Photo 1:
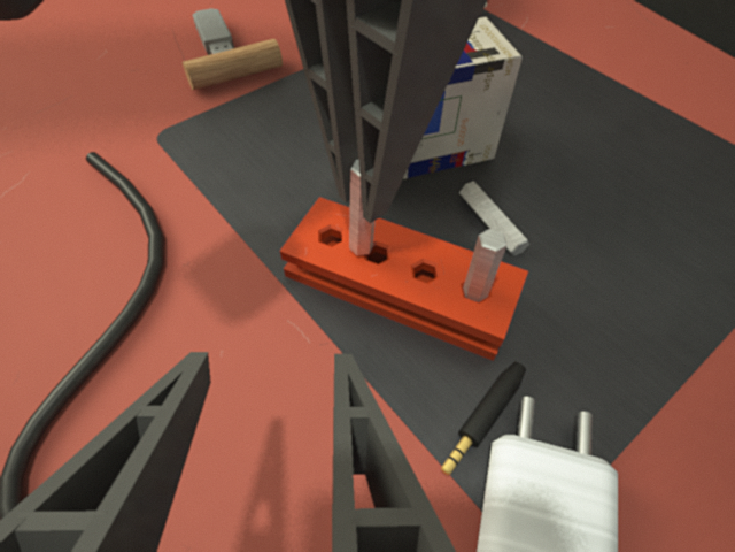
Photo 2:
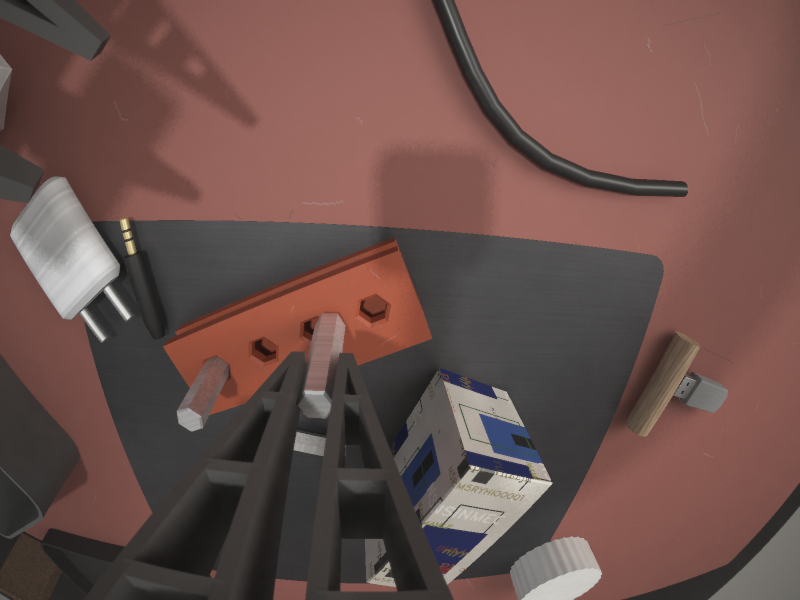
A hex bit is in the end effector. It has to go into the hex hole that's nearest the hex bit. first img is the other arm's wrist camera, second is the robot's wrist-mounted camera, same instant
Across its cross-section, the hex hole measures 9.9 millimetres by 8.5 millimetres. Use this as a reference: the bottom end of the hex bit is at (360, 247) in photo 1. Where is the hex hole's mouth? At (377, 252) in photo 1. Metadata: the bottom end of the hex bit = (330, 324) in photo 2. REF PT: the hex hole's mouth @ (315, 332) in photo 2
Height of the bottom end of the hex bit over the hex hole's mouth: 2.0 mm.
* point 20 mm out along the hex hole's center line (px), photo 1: (378, 217)
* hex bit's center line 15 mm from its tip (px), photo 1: (362, 220)
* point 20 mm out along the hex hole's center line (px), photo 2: (308, 365)
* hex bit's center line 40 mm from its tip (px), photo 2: (315, 404)
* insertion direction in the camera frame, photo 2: [-0.08, -0.39, 0.92]
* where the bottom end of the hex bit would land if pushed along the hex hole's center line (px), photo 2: (330, 321)
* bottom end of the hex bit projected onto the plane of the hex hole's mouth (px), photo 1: (360, 250)
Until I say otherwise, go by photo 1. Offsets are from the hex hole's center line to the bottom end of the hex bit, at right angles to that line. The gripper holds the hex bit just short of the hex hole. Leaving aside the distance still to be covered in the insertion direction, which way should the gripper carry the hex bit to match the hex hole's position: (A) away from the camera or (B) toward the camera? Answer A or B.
B
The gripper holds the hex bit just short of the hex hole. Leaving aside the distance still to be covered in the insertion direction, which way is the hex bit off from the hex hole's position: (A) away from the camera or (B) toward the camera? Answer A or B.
A
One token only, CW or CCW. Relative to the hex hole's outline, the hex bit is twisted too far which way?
CW
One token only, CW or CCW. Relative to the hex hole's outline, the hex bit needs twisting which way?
CCW
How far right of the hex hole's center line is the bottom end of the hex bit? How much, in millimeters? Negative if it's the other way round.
-6
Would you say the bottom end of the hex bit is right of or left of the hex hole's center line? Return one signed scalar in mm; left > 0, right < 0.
6
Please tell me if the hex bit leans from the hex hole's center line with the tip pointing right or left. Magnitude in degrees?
left, 2°
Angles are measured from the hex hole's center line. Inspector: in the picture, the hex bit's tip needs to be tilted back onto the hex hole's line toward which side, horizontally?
Right
